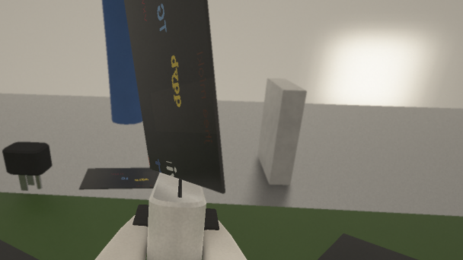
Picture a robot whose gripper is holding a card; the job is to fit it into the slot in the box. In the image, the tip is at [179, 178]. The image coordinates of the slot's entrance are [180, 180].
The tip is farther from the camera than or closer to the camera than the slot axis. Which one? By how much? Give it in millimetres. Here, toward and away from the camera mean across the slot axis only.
Closer, 18.7 mm
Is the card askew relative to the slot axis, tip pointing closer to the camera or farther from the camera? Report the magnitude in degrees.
Farther, 2°
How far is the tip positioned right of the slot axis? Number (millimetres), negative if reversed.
-0.3
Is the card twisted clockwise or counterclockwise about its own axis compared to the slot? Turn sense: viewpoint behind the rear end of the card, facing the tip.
Counterclockwise
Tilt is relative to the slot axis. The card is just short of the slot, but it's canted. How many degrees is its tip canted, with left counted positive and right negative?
-11°
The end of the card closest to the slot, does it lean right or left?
It leans right.
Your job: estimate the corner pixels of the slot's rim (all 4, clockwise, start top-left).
[179, 169], [182, 170], [181, 196], [177, 196]
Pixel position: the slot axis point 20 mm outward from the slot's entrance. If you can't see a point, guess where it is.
[183, 126]
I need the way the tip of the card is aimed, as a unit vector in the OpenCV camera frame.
[0.13, 0.95, 0.28]
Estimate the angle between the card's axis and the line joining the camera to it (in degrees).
78°
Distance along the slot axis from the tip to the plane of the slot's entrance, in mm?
4.1 mm
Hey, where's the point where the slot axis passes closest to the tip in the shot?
[181, 169]
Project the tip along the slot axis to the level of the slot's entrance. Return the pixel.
[178, 191]
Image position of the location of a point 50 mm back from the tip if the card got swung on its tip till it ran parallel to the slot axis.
[190, 3]
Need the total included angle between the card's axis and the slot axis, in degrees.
11°
